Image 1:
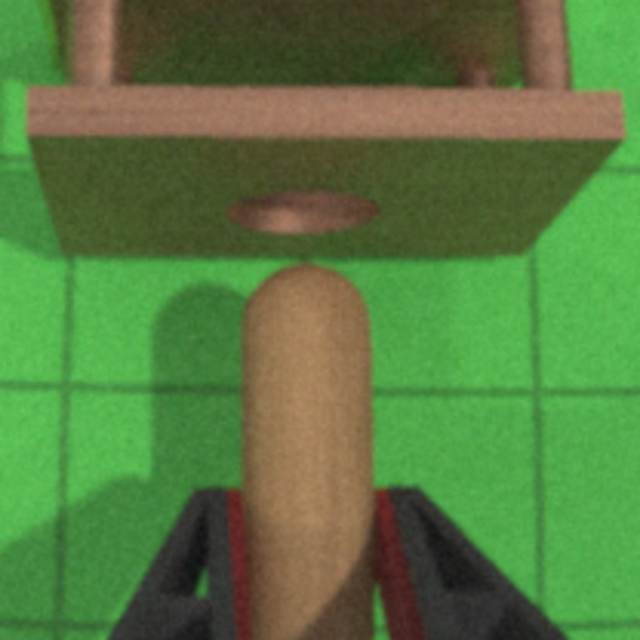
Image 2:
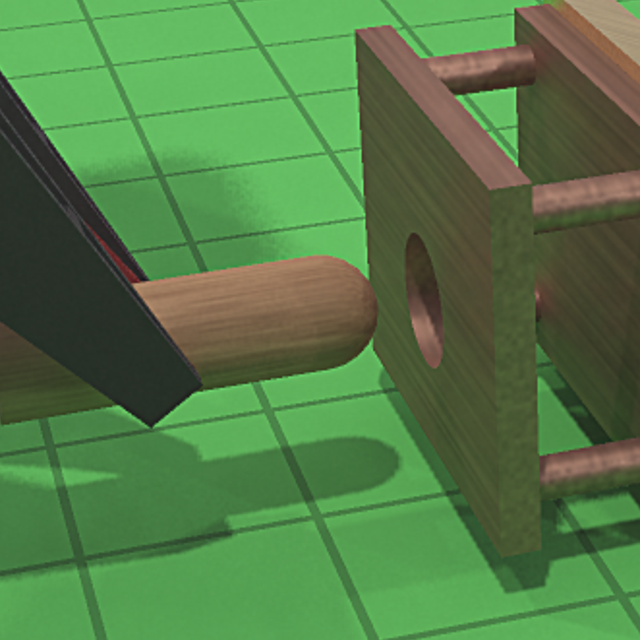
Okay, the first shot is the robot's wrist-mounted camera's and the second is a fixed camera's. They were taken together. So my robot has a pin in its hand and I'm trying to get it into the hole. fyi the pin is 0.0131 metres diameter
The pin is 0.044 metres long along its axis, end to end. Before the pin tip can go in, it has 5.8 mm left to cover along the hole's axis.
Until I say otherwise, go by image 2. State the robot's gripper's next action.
It's lined up and straight, so slide it straight in.
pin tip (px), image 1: x=304, y=266
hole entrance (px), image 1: x=303, y=212
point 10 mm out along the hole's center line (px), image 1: x=304, y=308
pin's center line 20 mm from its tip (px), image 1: x=307, y=462
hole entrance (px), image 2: x=423, y=300
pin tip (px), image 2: x=375, y=303
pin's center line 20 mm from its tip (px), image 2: x=203, y=331
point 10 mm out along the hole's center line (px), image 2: x=339, y=314
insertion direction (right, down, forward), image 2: [0.95, -0.15, 0.25]
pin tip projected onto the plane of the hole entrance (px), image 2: x=423, y=295
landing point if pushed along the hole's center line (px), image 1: x=303, y=211
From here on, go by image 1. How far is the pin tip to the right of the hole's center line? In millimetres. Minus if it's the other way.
0.1
